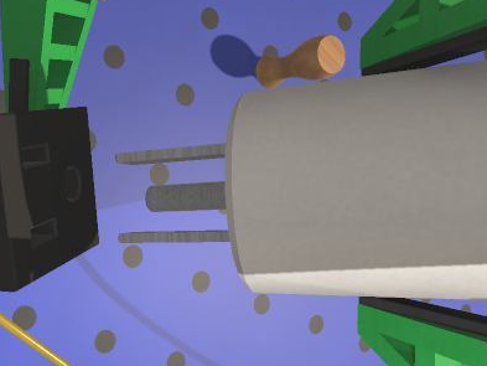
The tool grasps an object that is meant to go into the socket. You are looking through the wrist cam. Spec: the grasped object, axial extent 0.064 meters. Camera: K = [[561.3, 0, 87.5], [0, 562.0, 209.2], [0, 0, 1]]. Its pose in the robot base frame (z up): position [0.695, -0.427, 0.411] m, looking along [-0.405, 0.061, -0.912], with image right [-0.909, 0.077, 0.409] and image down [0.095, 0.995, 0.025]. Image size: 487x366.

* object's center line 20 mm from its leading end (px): (255, 192)
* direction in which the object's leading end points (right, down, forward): [-0.88, 0.04, 0.47]
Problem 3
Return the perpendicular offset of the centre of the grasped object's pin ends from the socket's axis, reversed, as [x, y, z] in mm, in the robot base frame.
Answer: [4.8, -2.2, 3.9]
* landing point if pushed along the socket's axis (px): (74, 199)
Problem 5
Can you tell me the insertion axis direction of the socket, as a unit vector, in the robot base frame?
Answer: [0.62, -0.04, -0.78]
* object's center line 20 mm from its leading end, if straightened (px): (256, 197)
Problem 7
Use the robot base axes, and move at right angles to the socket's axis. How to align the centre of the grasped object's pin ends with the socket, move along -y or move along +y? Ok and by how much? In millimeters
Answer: 2 mm -y
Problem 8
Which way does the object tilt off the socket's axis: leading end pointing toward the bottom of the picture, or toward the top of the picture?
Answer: down
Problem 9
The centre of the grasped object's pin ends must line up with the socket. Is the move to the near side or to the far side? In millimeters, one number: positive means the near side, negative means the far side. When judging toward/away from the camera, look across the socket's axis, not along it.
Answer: 6
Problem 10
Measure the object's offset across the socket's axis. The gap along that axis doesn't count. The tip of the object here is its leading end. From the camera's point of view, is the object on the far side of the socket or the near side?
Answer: The far side
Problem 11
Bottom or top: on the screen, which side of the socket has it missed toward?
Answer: bottom
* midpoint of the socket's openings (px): (56, 189)
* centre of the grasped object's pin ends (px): (136, 198)
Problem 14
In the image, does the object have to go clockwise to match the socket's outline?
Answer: No.
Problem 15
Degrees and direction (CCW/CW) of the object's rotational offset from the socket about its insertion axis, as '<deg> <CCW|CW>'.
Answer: 11 CW
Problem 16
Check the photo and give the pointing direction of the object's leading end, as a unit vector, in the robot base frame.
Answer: [0.62, 0.00, -0.79]
